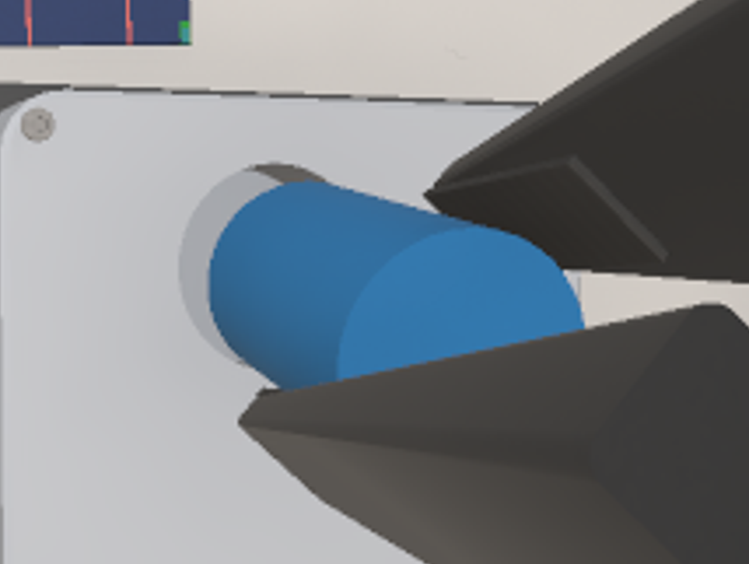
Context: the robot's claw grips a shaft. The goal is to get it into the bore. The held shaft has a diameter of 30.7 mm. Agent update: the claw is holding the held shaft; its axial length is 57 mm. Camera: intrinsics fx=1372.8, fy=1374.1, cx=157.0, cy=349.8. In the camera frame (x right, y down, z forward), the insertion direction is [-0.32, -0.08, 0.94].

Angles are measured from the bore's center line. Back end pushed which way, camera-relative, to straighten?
Away from the camera.
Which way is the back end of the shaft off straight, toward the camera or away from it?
Toward the camera, by 5°.
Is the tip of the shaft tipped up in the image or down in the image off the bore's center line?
Up
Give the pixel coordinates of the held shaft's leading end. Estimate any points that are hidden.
(303, 281)
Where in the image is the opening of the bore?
(275, 267)
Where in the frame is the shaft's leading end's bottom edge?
(292, 378)
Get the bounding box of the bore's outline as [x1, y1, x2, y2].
[179, 164, 367, 369]
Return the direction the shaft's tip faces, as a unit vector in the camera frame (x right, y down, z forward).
[-0.22, -0.21, 0.95]
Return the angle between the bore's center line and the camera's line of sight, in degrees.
24
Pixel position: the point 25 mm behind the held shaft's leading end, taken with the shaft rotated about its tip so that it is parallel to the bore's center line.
(381, 286)
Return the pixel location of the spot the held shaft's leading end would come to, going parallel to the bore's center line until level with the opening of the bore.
(275, 279)
